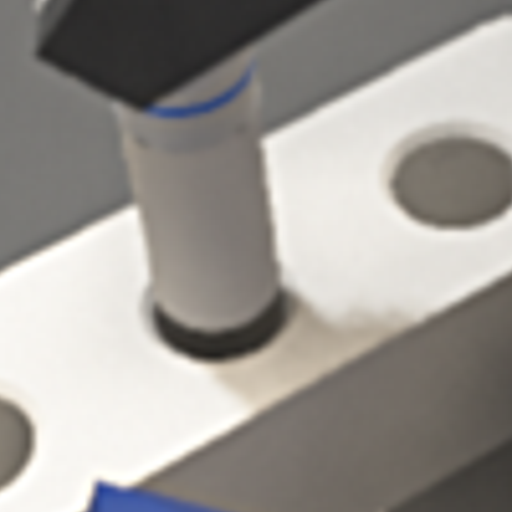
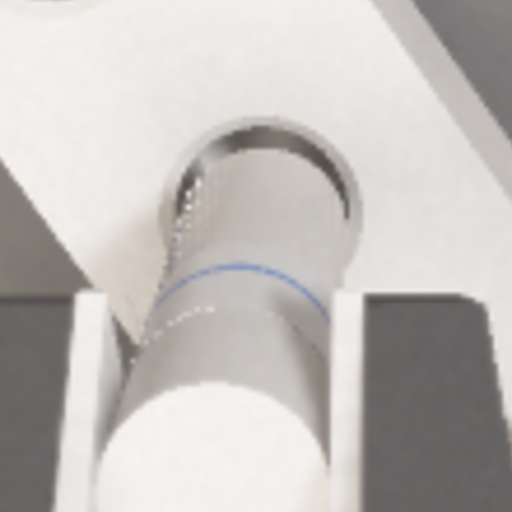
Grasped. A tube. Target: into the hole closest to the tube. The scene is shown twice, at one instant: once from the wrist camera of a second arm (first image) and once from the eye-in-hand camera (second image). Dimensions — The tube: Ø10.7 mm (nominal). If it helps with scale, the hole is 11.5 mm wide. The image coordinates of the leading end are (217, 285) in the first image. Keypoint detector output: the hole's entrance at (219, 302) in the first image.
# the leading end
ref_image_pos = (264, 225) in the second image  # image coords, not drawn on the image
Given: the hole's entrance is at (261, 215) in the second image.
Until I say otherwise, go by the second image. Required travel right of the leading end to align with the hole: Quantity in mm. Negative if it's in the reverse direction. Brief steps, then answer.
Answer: Leading end at (264, 225), hole at (261, 215)
Gap along the axis ≈ 1.8 mm
Pushed straight in, it lands at (265, 216)
Its miss has a component of 4.5 px right
Scale that way ≈ 15.28 px/mm
Offset = 4.5 / 15.28 = 0.3 mm
=> -0.3
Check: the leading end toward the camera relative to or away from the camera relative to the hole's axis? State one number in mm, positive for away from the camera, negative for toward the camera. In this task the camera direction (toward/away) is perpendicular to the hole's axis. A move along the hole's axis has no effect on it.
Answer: 0.0
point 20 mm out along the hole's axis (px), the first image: (190, 129)
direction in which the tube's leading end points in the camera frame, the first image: [0.09, 0.67, 0.73]
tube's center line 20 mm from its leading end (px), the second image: (244, 333)
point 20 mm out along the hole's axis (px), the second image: (240, 320)
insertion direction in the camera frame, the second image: [-0.02, -0.11, 0.99]
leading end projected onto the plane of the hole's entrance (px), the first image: (220, 299)
